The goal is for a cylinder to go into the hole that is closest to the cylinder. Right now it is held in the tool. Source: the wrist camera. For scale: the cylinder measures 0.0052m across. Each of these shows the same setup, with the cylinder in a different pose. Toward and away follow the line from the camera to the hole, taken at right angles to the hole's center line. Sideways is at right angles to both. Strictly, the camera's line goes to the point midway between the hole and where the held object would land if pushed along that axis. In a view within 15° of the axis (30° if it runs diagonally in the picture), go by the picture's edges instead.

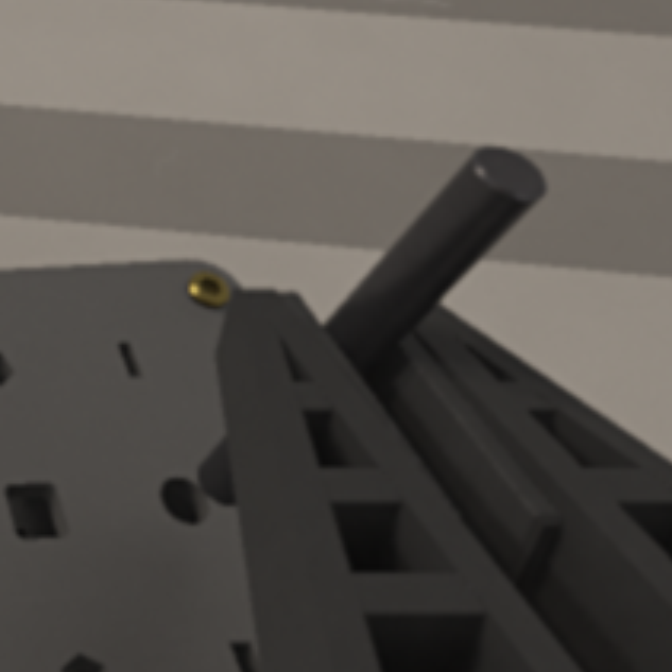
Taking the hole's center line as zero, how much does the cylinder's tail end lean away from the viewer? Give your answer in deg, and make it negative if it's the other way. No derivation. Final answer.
3

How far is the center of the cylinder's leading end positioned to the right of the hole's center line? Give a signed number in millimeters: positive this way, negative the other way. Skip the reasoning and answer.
2

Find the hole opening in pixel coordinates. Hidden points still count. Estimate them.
(184, 500)

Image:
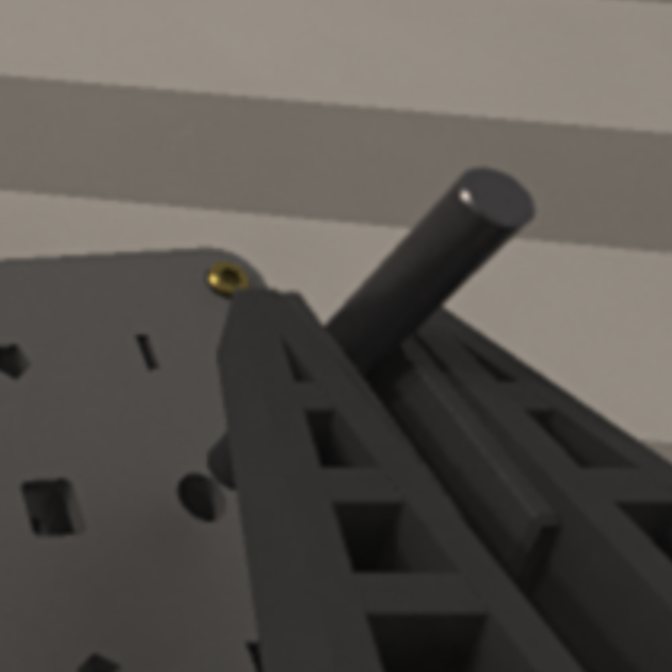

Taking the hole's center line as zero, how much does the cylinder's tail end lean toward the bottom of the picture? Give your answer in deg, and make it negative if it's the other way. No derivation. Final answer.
0

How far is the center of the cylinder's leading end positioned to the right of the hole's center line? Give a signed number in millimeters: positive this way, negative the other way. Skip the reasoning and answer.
0

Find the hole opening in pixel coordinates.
(201, 497)

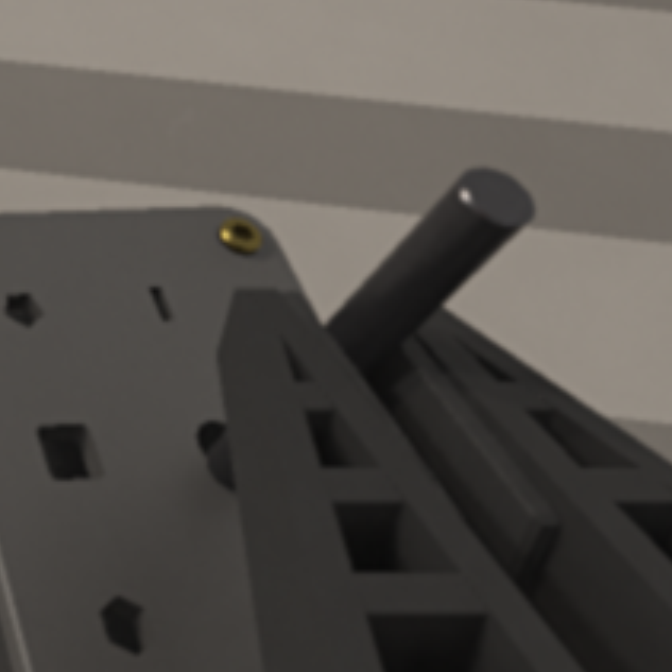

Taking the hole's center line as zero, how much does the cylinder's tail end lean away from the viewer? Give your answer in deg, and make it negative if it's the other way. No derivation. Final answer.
-4

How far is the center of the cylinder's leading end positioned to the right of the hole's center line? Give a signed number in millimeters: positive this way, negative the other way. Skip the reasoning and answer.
2

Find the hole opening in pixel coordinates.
(221, 444)

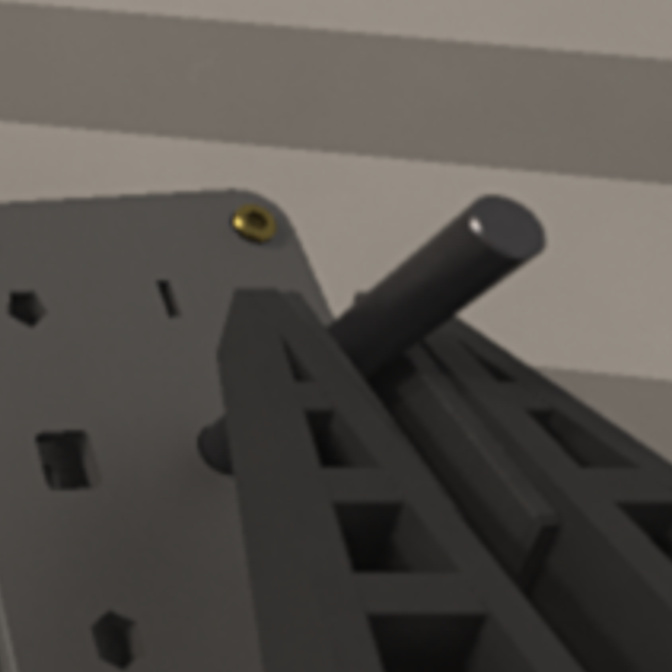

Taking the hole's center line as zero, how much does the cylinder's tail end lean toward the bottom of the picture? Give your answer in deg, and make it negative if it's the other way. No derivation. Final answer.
0

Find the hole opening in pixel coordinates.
(222, 449)

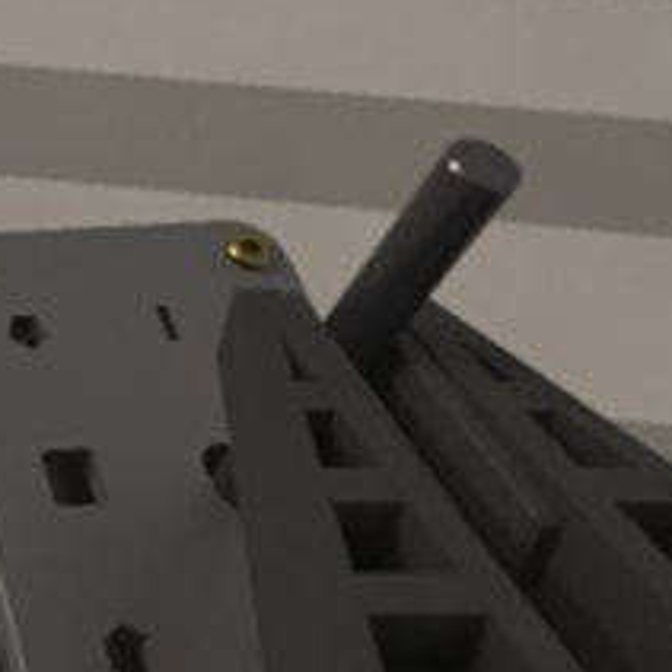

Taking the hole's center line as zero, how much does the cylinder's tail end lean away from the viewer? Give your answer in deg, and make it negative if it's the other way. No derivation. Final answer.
2

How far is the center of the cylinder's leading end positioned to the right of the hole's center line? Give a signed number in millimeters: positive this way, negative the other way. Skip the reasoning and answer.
2

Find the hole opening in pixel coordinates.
(228, 466)

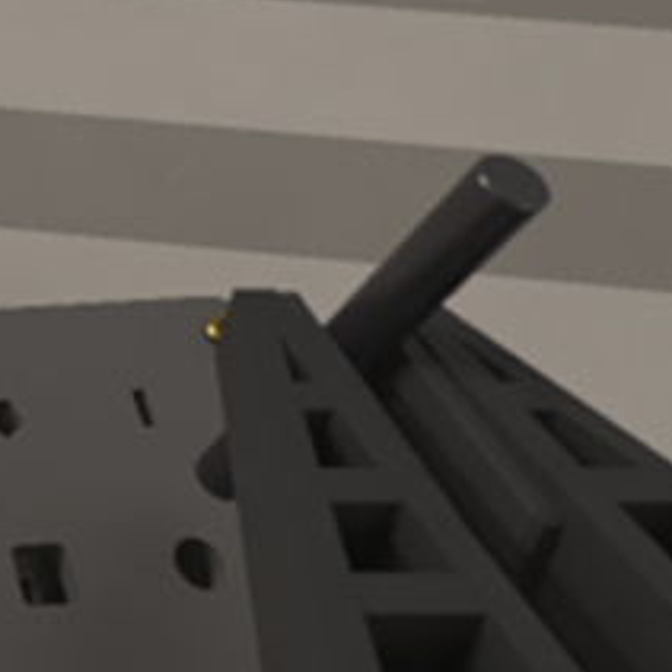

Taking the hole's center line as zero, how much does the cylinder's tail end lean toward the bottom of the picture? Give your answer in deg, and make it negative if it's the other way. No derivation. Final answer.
-2

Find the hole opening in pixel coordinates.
(199, 563)

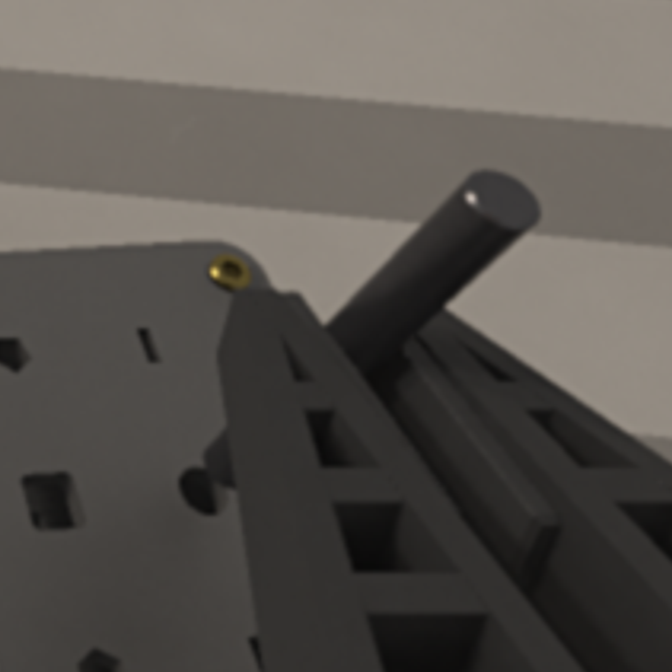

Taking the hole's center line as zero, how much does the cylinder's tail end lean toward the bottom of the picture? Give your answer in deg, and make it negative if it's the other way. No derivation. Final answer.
0

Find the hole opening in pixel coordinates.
(203, 491)

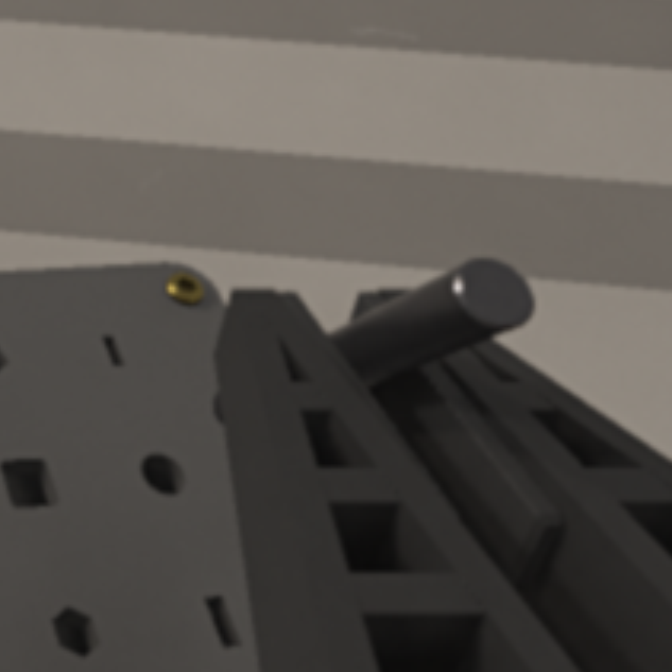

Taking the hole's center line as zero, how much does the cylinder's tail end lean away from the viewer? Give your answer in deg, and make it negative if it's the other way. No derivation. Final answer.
-19

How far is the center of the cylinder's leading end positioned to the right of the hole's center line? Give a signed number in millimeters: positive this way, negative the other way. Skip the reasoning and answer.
3

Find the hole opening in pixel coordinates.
(163, 474)
